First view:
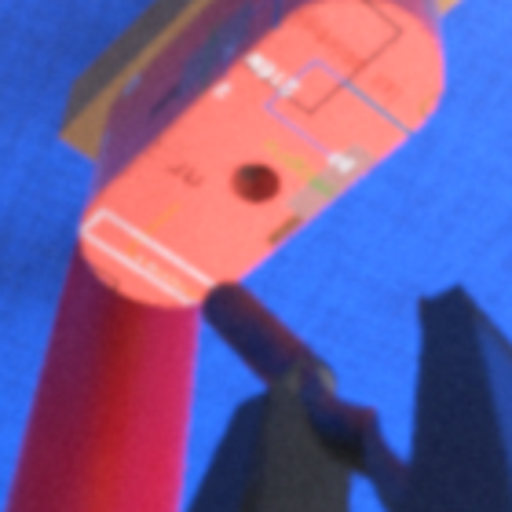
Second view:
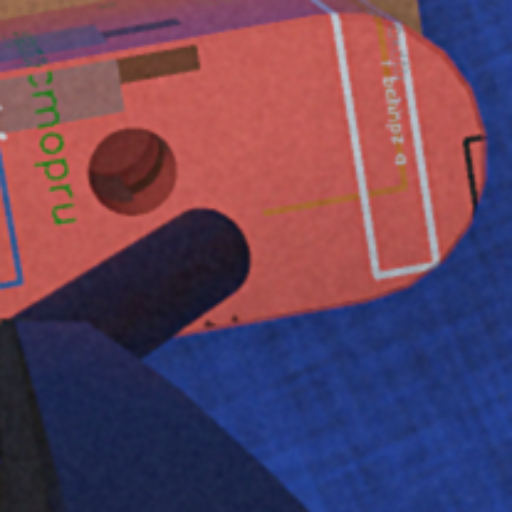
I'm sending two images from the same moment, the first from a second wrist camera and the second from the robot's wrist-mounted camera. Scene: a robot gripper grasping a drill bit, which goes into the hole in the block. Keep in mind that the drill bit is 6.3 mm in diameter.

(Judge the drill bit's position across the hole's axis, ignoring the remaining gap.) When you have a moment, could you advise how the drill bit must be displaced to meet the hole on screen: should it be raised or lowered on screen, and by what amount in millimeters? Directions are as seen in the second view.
Raised, 0.7 mm
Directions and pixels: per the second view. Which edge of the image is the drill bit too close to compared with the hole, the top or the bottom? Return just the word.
bottom
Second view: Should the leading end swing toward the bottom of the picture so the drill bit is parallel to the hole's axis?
Yes
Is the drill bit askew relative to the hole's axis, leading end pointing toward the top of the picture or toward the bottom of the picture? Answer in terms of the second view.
Up
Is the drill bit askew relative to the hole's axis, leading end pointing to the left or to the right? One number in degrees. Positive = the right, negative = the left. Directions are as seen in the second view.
32
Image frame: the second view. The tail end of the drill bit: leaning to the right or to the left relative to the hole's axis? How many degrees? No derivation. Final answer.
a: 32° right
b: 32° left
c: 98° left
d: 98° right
b
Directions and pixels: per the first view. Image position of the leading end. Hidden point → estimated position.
(224, 303)
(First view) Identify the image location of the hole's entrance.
(255, 183)
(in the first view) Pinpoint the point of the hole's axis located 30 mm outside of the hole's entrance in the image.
(239, 348)
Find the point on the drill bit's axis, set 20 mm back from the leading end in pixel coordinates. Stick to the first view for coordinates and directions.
(284, 363)
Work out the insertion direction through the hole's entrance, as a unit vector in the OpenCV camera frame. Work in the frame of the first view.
[0.00, -0.63, 0.78]
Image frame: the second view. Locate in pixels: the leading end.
(210, 251)
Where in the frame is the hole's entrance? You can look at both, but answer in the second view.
(132, 171)
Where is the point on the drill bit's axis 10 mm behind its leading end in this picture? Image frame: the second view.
(148, 292)
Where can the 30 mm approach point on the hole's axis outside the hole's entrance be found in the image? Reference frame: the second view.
(194, 272)
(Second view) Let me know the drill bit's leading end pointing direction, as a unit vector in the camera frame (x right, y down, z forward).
[0.51, -0.14, 0.85]
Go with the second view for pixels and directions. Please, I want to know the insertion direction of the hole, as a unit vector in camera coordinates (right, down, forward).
[-0.02, -0.11, 0.99]
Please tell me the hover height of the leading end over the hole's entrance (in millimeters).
21.7
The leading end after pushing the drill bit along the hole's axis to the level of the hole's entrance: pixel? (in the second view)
(163, 180)
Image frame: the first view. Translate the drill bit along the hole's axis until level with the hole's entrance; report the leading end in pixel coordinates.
(237, 188)
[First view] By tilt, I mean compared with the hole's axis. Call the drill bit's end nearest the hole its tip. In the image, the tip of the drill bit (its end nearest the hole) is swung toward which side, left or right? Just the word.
left
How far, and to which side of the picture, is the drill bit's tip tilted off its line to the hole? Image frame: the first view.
20° to the left
